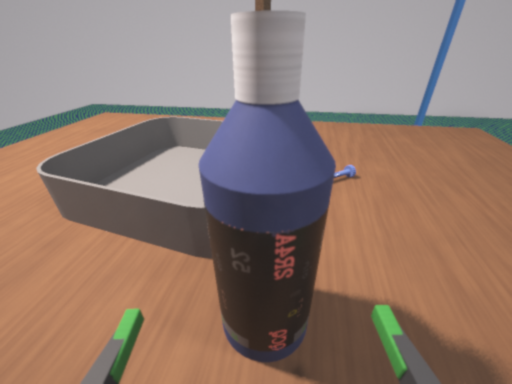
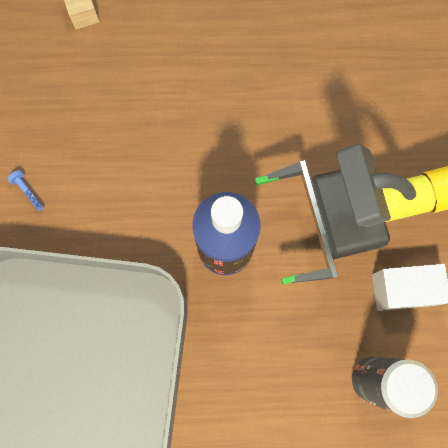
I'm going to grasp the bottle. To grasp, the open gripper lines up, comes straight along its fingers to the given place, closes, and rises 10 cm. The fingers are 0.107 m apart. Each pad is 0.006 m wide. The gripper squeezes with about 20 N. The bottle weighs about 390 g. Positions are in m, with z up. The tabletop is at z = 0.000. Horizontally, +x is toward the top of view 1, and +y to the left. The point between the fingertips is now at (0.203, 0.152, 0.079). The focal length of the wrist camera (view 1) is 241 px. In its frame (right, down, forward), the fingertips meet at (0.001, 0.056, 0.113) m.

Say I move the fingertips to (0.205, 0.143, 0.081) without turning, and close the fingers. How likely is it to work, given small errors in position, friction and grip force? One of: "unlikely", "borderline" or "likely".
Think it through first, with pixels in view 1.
Open fingertips: (163, 305) and (390, 302)
Their height above the table: 0.081 m
Way in: clear.
Between the pads: nothing. They close 0.010 m short of it.
Answer: unlikely

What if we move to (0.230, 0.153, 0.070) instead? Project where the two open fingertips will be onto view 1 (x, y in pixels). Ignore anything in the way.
(163, 277) and (346, 275)

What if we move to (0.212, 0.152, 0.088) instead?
(146, 285) and (368, 282)

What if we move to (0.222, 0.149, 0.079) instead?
(163, 278) and (363, 275)

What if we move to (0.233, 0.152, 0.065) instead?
(169, 279) and (345, 276)

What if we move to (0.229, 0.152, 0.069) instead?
(165, 280) and (349, 277)

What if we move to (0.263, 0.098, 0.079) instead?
(257, 227) and (415, 225)

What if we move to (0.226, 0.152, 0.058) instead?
(168, 296) and (347, 293)
